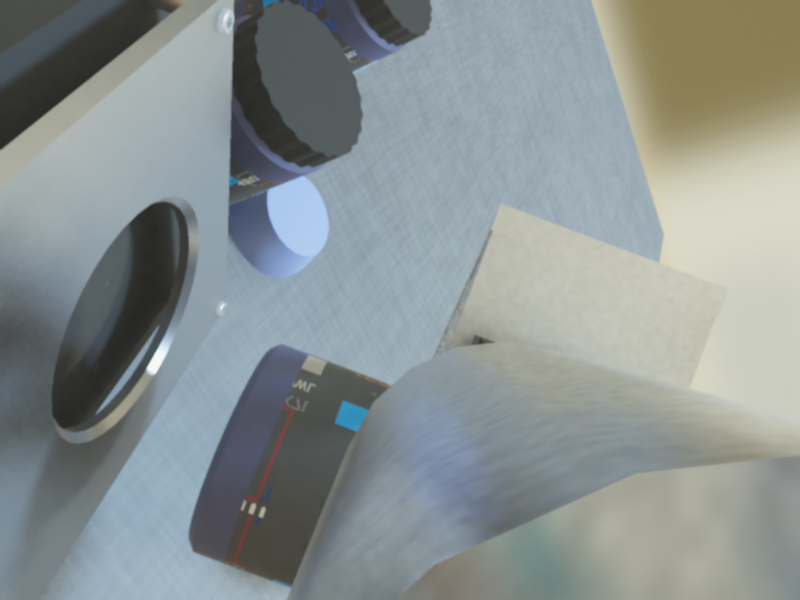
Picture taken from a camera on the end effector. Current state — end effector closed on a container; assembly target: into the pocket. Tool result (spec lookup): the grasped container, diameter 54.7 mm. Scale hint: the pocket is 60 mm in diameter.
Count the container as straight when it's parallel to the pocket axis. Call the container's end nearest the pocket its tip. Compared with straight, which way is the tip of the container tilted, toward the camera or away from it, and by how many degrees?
Toward the camera, 3°
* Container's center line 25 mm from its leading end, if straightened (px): (325, 475)
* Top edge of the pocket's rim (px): (188, 213)
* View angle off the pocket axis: 69°
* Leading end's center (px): (234, 440)
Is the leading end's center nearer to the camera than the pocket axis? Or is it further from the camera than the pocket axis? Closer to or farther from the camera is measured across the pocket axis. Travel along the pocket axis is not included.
Further
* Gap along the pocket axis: 32.2 mm
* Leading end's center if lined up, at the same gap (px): (258, 365)
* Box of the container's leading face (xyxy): [188, 348, 273, 540]
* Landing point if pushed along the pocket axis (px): (117, 396)
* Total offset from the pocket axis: 22.1 mm
